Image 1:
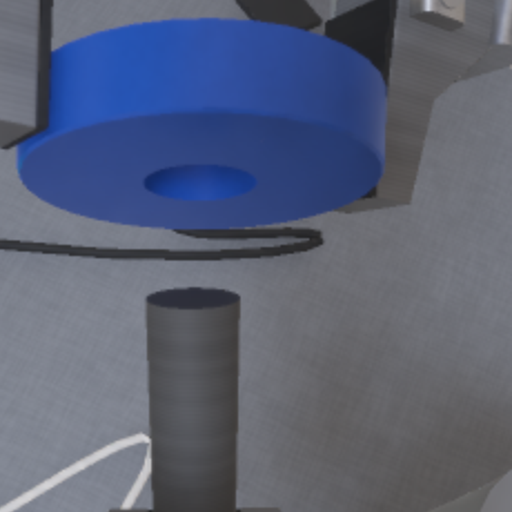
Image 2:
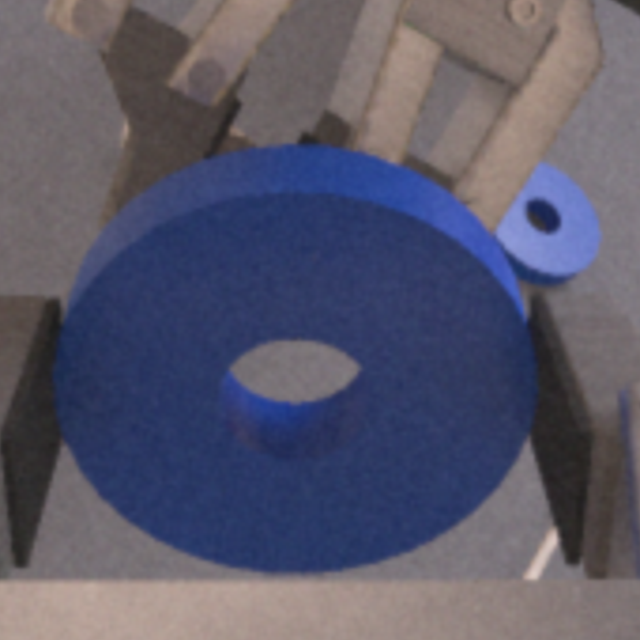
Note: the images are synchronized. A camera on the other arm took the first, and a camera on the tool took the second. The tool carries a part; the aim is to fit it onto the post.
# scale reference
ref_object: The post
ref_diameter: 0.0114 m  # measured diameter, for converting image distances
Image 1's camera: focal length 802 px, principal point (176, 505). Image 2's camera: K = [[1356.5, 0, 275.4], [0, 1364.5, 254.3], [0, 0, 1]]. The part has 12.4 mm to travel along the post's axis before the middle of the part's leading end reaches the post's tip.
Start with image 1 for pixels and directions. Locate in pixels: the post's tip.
(192, 297)
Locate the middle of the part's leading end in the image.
(199, 183)
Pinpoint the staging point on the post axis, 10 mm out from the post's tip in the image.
(192, 209)
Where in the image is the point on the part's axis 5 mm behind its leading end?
(200, 139)
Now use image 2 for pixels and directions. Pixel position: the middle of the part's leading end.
(294, 345)
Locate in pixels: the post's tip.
(290, 286)
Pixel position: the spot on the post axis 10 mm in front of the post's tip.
(313, 313)
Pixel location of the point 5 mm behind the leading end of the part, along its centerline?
(294, 380)
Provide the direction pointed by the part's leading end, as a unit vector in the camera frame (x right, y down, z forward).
[0.01, -0.54, 0.84]
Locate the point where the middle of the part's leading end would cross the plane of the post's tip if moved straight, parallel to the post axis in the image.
(268, 309)
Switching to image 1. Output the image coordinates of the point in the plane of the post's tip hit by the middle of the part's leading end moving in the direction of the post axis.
(200, 292)
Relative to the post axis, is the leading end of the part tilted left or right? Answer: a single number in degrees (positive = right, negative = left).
-1
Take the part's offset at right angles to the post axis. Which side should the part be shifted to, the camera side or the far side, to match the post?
The camera side, 3.0 mm.
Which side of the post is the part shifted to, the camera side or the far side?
The far side, 3.0 mm.
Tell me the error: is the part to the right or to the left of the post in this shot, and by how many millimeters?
To the right, 0.9 millimeters
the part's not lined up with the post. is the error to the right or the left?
to the right
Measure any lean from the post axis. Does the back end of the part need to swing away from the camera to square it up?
No
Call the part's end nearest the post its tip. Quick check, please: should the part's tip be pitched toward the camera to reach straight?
No
